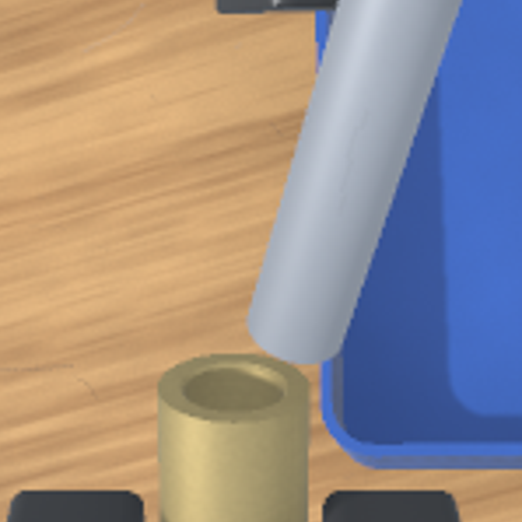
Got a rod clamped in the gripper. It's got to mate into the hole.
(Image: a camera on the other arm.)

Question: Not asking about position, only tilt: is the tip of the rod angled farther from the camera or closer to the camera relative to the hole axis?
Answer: farther

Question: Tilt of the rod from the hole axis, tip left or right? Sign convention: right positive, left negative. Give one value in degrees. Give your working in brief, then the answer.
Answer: Tip at [295, 329]
30 mm back along its center line: [382, 55]
If it were straight, that would be at [301, 4]
The difference has a component of 77.0 px right
At about 12.29 px/mm, that's 77.0 / 12.29 = 6.3 mm
Its back end leans asin(6.3 / 30) = 12° that way, so its tip points left
Answer: -12
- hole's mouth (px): [233, 386]
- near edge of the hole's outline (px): [232, 410]
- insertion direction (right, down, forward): [0.00, 0.94, 0.34]
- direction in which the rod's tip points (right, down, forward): [-0.20, 0.77, 0.60]
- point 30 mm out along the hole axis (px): [234, 69]
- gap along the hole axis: 5.5 mm
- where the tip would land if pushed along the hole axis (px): [294, 383]
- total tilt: 21°
